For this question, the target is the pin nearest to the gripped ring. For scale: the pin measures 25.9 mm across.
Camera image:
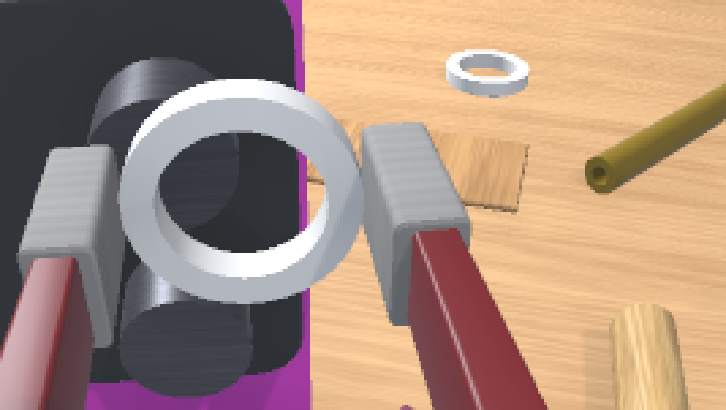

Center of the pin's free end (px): (161, 169)
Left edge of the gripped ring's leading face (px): (124, 181)
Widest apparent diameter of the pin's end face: 155 px
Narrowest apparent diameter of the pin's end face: 133 px
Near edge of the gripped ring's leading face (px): (245, 77)
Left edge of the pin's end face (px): (83, 168)
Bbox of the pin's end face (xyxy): [83, 99, 239, 233]
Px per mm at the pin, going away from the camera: 5.2
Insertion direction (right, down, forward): [-0.01, -0.50, 0.86]
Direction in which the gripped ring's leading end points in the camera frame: [0.05, -0.51, 0.86]
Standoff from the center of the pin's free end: 7.4 mm
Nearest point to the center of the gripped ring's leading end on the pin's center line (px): (159, 193)
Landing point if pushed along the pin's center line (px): (240, 162)
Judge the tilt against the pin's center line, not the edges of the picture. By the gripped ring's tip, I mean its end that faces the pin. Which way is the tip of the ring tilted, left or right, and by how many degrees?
Right, 3 degrees
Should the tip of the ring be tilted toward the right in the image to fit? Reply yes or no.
no
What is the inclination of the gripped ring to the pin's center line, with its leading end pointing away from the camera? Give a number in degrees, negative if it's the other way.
0
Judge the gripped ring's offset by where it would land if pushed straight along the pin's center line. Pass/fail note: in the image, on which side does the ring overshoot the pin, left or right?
Right
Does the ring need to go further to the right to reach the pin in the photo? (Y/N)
N
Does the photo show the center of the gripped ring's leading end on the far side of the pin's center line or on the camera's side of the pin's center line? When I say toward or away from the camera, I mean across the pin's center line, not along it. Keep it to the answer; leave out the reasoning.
Camera's side
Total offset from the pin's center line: 13.1 mm
